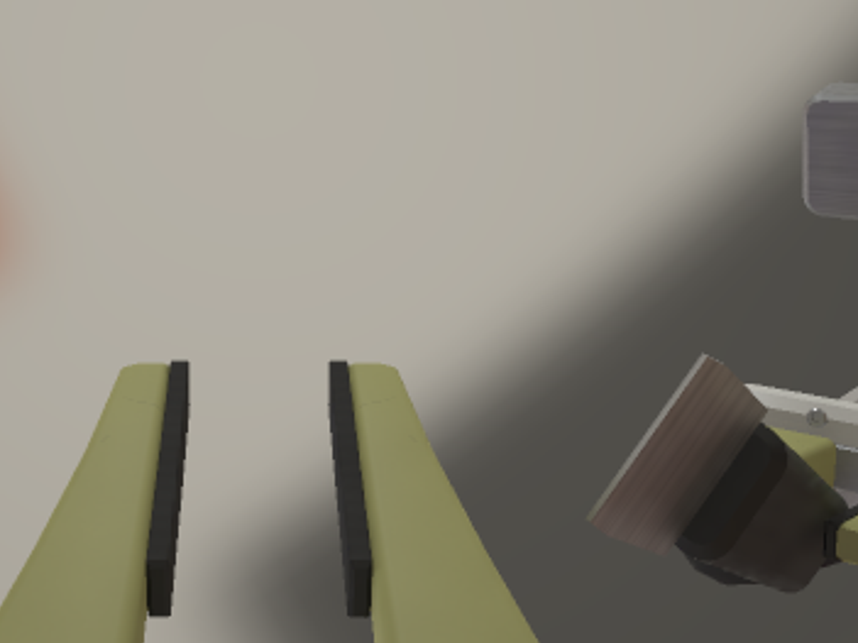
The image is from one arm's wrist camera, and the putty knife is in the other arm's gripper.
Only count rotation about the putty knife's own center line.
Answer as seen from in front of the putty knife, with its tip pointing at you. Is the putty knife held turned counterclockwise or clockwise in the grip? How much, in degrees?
clockwise, 25°
